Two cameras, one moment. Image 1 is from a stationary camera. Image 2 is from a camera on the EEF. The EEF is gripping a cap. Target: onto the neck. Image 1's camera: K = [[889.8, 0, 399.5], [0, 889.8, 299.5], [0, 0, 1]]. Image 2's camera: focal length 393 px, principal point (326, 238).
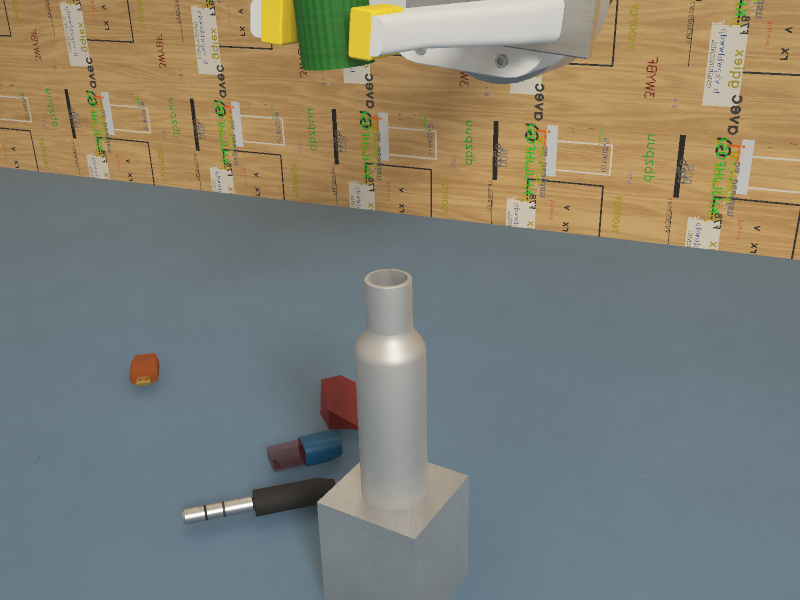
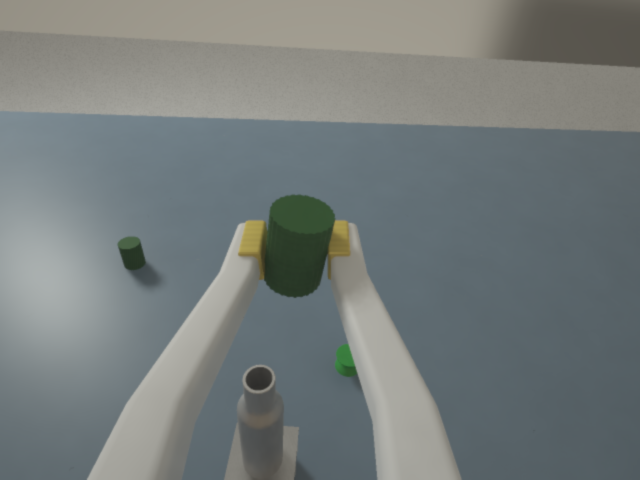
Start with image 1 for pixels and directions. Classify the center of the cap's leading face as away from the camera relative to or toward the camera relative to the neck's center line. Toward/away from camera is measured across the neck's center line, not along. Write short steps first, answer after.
Image 1: bottom at (338, 64), neck at (388, 277)
Image 2: bottom at (292, 275), neck at (259, 378)
Let g be the gap along the axis, d the offset away from image 1's camera, and s the offset to the right in image 1
s ≈ -12.5 mm
In image 1 it looks 63.0 mm out along the axis: 0.91 g + 0.4 d + 0.01 s = 63.0
In image 2 it looks 34.7 mm out along the axis: 0.54 g - 0.78 d - 0.31 s = 34.7
Solving: g = 66.5 mm, d = 6.5 mm
=> Away

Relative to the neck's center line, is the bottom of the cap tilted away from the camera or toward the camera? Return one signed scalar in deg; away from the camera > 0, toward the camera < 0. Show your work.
Bottom at (338, 64)
10 mm back along its center line: (334, 29)
If it were straight, that would be at (336, 29)
The difference has a component of 0.4 px away from the camera
At about 0.52 px/mm, that's 0.4 / 0.52 = 0.8 mm
Its tail end leans asin(0.8 / 10) = 5° that way, so its bottom points toward the camera
=> -5

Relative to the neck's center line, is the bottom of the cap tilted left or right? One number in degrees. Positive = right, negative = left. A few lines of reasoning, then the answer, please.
Bottom at (338, 64)
10 mm back along its center line: (334, 29)
If it were straight, that would be at (336, 29)
The difference has a component of 2.4 px left
At about 3.46 px/mm, that's 2.4 / 3.46 = 0.7 mm
Its tail end leans asin(0.7 / 10) = 4° that way, so its bottom points right
=> 4

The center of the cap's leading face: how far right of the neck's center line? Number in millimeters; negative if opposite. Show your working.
Bottom at (338, 64), neck at (388, 277)
Gap along the axis ≈ 66.2 mm
Pushed straight on, it lands at (349, 271)
Its miss has a component of 38.7 px left
Scale that way ≈ 3.1 px/mm
Offset = 38.7 / 3.1 = 12.5 mm
=> -12.5
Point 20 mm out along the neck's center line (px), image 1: (386, 218)
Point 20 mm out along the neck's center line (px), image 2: (257, 352)
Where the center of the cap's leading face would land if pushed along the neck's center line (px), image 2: (288, 377)
